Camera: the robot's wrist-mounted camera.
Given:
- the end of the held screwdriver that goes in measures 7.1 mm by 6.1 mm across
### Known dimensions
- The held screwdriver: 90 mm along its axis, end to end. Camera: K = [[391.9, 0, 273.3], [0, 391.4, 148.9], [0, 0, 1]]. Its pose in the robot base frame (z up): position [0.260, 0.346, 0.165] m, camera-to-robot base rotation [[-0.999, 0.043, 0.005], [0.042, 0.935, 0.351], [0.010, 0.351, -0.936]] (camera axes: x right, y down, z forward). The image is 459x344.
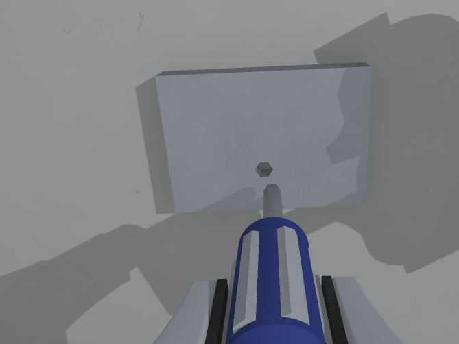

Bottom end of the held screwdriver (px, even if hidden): (272, 190)
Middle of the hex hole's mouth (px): (264, 169)
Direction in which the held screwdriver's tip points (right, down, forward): [-0.01, -0.30, 0.95]
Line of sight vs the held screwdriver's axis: 24°
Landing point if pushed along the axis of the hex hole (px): (271, 180)
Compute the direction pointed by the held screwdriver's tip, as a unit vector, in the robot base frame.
[0.01, 0.05, -1.00]
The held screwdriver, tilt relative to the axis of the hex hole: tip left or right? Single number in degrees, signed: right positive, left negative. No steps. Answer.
0
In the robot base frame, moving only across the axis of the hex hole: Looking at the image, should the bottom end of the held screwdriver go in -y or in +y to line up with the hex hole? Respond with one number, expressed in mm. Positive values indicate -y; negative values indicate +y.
5.4
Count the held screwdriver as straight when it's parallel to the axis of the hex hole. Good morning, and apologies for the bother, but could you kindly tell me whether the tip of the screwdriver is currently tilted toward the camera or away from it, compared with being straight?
Away
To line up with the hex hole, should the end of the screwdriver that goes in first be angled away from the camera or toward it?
toward
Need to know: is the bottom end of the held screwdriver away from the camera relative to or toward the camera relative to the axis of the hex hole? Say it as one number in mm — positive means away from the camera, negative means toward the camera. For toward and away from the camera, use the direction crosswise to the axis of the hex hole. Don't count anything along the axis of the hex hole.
5.2
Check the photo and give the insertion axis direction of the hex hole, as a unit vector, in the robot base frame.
[0.00, 0.00, -1.00]
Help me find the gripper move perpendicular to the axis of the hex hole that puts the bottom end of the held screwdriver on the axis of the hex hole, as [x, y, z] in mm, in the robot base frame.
[3.1, -5.4, 0.0]
